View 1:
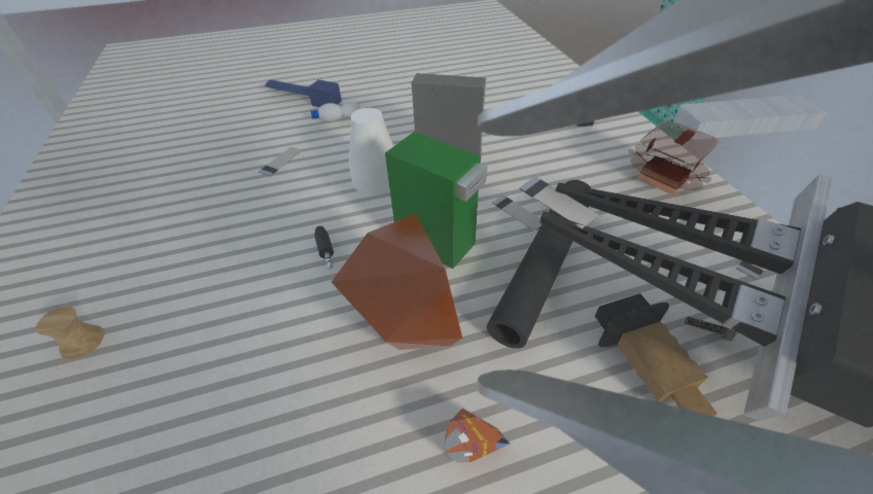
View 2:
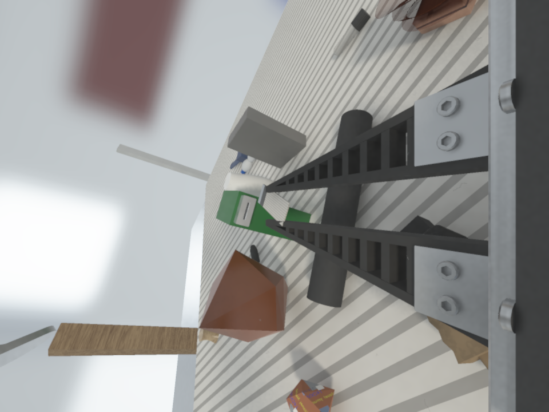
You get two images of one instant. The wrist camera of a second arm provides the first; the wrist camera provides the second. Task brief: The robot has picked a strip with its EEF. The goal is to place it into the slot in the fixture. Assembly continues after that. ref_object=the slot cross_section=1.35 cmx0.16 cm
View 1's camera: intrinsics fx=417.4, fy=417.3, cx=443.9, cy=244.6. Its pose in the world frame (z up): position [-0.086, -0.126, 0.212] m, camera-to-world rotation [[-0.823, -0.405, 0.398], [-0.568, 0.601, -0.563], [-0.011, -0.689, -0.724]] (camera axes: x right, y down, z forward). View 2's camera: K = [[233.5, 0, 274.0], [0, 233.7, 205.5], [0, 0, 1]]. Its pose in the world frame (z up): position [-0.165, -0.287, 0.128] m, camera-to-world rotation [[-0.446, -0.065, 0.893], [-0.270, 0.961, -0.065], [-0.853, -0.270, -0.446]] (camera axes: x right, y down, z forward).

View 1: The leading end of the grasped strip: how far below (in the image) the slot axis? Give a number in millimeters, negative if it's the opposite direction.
-11.0

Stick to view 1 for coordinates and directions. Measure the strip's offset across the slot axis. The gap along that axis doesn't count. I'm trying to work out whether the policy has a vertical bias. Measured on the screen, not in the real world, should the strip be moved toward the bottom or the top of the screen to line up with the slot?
Bottom

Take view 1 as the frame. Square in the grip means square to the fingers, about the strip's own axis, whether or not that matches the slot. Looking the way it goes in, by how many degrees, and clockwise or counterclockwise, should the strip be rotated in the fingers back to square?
It should be rotated 10° counterclockwise back to square.

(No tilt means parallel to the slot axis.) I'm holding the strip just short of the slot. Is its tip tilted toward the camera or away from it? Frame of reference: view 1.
Away from the camera.

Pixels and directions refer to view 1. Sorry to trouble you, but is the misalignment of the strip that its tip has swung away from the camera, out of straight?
Yes

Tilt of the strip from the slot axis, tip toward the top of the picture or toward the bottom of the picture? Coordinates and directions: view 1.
Up

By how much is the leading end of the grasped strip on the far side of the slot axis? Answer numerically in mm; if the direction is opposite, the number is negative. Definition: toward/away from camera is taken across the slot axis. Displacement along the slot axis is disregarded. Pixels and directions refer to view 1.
9.4
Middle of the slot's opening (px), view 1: (476, 183)
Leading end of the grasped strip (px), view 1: (527, 182)
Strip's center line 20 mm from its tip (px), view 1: (555, 200)
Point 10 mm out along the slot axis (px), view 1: (491, 190)
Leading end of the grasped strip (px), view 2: (261, 193)
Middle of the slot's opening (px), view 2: (246, 211)
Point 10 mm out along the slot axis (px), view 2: (250, 212)
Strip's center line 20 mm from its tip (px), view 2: (271, 202)
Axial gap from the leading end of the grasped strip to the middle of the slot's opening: 24.3 mm
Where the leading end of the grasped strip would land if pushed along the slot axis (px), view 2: (248, 192)
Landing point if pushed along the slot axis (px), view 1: (489, 168)
